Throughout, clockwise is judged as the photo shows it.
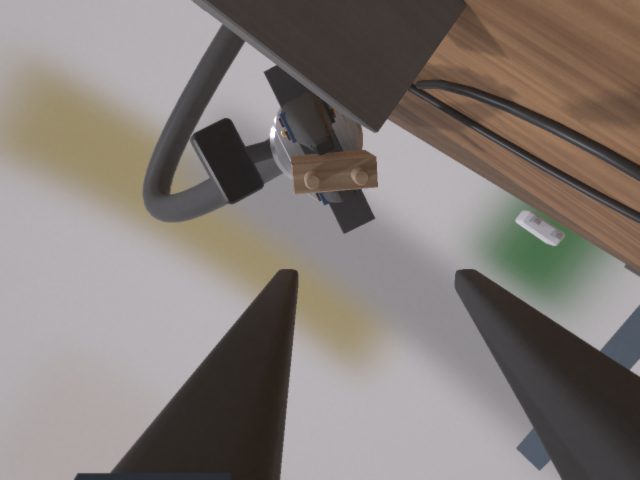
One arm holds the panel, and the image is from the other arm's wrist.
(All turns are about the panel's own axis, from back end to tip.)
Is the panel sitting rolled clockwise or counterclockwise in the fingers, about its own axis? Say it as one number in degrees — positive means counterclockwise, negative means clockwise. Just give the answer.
-22
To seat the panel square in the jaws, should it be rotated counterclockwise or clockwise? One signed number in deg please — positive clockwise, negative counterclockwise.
-22
